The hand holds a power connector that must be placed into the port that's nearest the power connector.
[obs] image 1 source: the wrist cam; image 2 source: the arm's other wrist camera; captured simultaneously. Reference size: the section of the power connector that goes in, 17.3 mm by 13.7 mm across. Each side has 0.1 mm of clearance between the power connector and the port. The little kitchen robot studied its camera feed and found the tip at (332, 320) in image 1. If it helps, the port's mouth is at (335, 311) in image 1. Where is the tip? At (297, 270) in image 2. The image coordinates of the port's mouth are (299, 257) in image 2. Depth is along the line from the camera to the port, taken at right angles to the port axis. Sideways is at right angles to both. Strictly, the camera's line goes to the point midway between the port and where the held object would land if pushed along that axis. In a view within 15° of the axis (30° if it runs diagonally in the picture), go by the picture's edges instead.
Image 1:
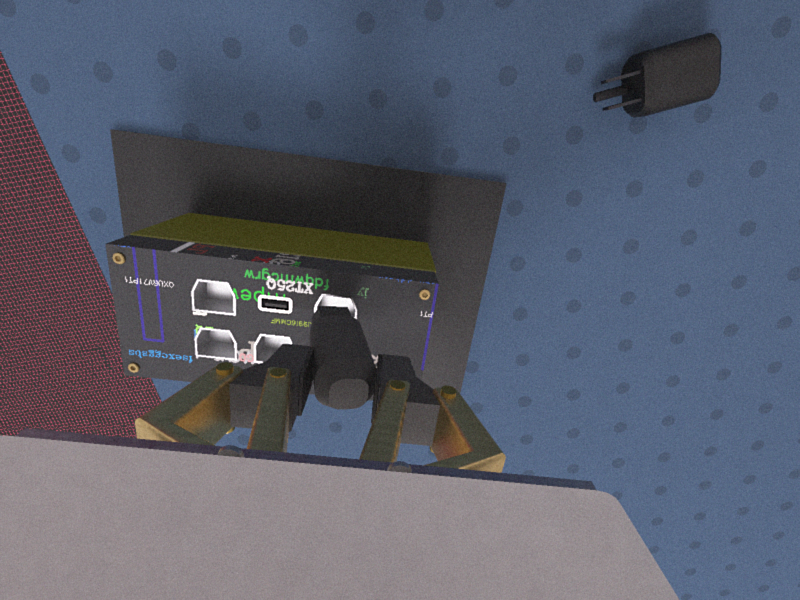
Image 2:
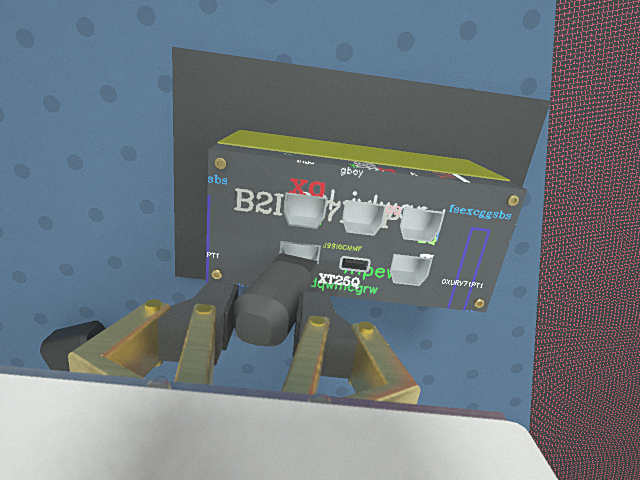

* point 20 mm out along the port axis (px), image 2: (297, 277)
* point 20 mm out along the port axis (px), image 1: (328, 330)
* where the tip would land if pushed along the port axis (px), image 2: (298, 259)
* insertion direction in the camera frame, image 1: [-0.01, -0.37, 0.93]

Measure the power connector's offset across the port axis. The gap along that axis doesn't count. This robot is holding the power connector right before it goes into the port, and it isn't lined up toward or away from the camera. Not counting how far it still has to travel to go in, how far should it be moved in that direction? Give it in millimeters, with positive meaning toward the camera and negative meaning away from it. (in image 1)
-0.9 mm

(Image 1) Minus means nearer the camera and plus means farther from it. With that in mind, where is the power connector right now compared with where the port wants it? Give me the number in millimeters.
-0.9 mm

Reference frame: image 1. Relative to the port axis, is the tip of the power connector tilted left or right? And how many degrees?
left, 14°
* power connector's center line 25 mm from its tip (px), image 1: (339, 351)
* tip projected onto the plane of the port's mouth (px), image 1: (336, 309)
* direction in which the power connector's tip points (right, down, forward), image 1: [-0.25, -0.41, 0.88]
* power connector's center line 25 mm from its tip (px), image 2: (279, 294)
